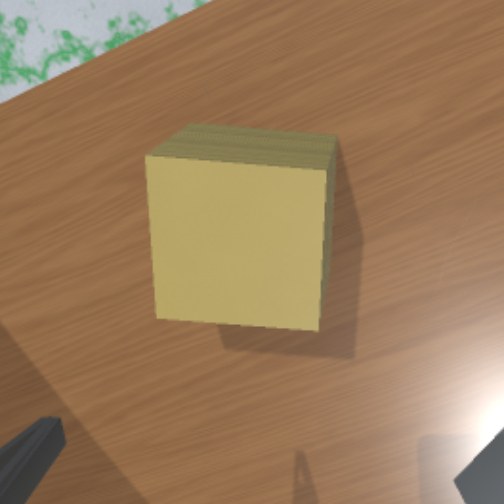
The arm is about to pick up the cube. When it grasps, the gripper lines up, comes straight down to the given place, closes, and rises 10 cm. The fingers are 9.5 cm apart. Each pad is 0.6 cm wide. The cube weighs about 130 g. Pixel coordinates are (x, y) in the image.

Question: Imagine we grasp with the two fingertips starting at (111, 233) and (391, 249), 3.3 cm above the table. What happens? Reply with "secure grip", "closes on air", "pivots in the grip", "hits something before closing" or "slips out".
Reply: secure grip
